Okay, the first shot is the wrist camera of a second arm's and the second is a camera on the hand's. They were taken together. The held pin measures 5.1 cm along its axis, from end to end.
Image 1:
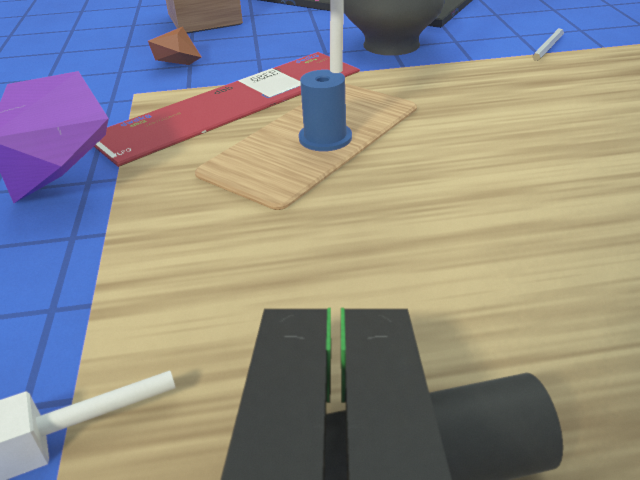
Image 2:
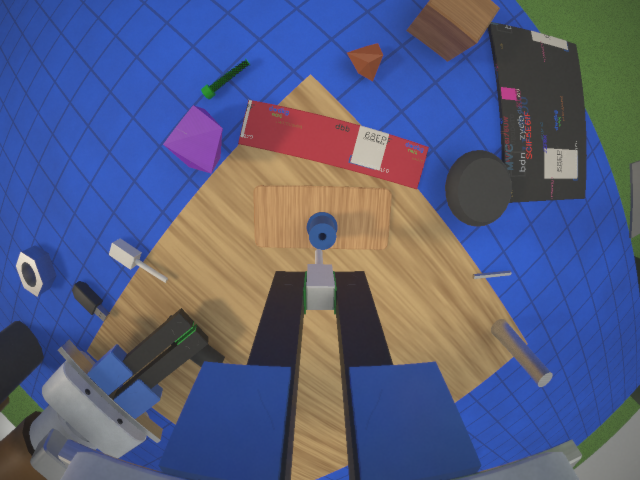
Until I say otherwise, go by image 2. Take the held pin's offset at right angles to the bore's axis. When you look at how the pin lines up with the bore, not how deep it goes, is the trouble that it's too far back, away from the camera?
Yes
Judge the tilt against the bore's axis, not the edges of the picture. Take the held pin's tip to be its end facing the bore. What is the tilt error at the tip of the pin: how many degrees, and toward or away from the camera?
3° toward the camera
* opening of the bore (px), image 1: [322, 78]
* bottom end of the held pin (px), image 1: [336, 70]
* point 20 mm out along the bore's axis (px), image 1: [319, 20]
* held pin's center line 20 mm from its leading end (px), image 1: [336, 9]
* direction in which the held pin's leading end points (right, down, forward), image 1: [-0.01, 0.78, 0.63]
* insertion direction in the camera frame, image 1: [0.03, 0.79, 0.61]
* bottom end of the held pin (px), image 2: [318, 252]
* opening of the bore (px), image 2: [322, 236]
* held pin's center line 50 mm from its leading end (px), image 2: [320, 298]
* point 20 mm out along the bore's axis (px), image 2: [323, 247]
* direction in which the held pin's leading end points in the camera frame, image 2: [-0.02, -0.33, 0.94]
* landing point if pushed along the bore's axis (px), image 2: [318, 249]
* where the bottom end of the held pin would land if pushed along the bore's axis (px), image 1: [336, 85]
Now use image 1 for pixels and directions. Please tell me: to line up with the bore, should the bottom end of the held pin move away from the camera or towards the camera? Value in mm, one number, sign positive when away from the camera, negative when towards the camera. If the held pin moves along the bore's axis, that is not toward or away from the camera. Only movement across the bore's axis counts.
6
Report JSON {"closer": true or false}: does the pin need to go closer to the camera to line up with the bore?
{"closer": false}
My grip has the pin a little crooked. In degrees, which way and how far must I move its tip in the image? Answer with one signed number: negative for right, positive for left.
-3°
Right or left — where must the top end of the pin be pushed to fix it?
It must be pushed to the left.
